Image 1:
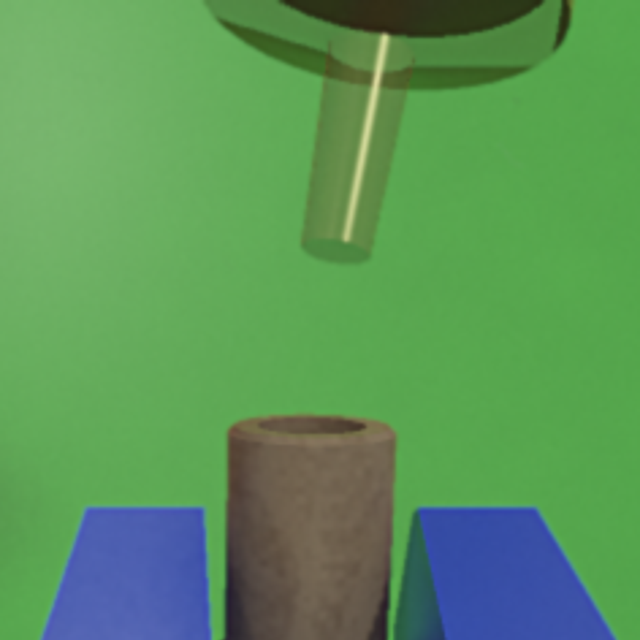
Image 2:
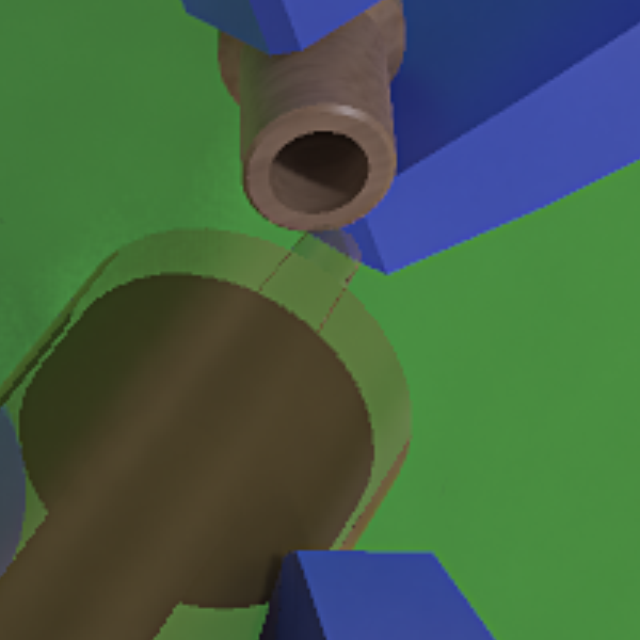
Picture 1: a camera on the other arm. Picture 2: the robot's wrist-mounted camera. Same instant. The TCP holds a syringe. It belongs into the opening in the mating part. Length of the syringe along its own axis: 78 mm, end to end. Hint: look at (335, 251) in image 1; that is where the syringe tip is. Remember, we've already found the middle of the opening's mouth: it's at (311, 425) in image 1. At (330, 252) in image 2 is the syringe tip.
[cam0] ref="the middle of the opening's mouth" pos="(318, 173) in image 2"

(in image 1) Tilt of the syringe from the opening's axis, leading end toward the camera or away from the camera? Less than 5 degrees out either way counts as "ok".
toward
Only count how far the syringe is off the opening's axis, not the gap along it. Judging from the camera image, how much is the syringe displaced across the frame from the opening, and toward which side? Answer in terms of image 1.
1.1 mm toward the right
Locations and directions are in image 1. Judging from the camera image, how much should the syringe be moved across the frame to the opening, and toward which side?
1.1 mm toward the left
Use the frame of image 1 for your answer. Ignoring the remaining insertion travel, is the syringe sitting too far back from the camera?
No.
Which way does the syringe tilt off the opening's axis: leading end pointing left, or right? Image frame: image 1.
left
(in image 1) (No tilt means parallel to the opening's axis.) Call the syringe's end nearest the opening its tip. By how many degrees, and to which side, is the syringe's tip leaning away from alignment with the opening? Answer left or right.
8.3 degrees, left
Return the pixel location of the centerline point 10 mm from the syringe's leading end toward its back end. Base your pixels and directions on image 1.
(363, 94)
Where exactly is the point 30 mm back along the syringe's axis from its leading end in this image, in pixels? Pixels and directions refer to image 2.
(134, 527)
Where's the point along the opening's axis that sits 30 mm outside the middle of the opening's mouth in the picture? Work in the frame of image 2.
(336, 464)
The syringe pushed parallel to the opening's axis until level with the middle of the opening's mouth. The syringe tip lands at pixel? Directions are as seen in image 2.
(324, 158)
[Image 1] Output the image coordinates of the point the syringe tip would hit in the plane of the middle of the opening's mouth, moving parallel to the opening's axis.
(329, 427)
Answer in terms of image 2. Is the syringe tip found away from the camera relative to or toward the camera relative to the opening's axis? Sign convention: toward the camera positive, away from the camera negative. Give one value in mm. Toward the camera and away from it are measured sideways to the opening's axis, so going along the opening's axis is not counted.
1.2
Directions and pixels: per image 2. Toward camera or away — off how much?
1.2 mm toward the camera.
